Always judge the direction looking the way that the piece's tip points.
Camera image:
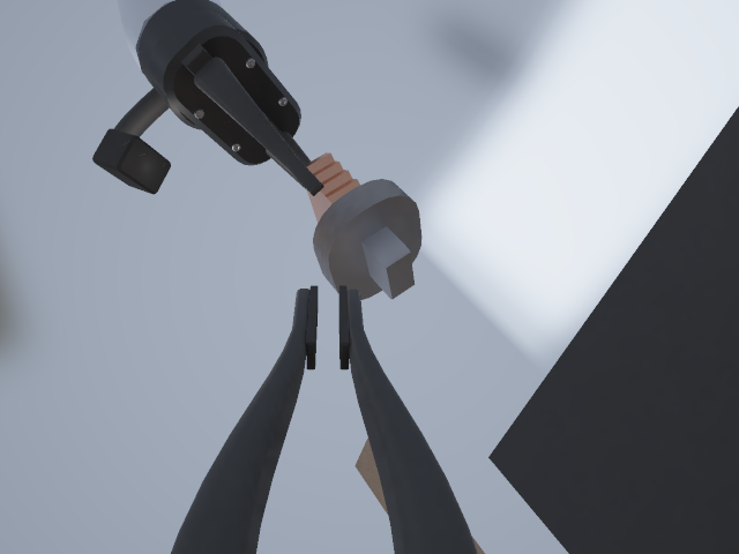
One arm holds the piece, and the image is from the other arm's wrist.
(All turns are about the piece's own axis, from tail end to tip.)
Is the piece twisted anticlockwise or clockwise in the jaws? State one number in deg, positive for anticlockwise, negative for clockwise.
19
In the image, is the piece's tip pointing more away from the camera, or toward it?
Toward
